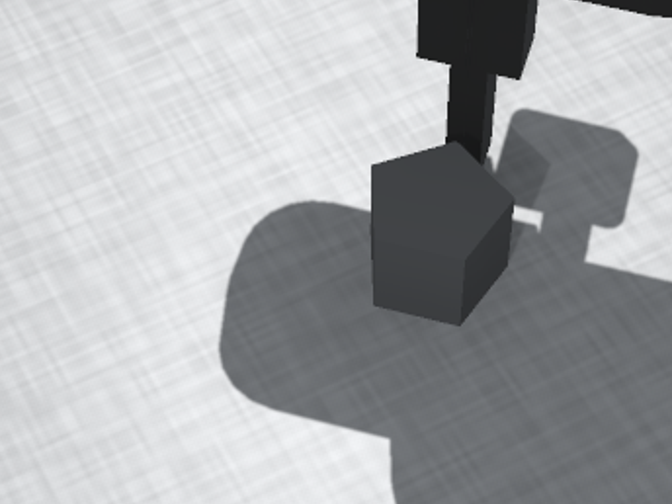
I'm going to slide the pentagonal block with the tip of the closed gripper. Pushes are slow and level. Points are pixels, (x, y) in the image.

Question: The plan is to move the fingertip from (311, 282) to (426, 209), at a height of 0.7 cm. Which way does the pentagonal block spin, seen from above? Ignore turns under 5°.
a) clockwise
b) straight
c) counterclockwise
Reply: a
